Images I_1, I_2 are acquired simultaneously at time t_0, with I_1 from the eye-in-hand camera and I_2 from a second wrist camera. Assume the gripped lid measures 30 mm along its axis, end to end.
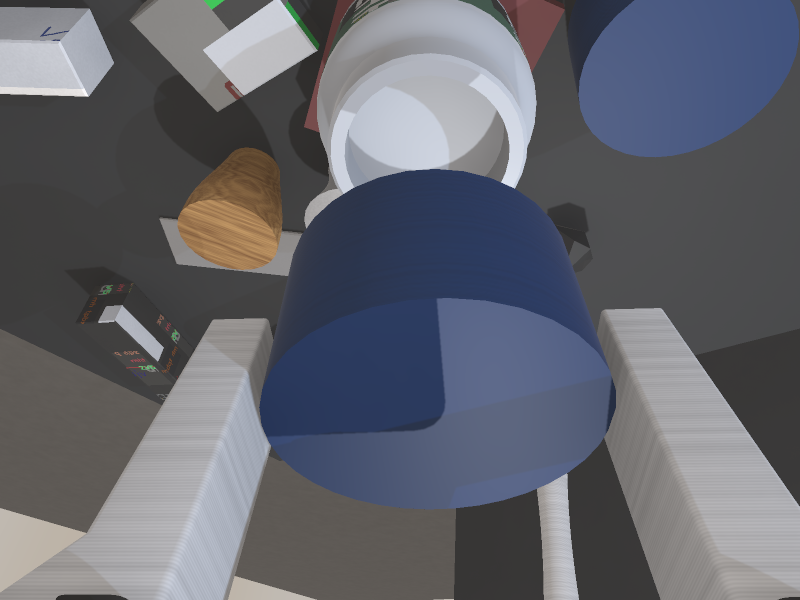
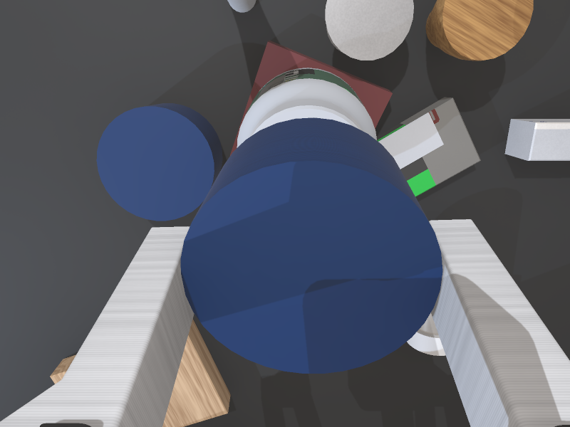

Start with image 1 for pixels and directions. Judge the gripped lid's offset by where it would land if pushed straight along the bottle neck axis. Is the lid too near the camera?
No
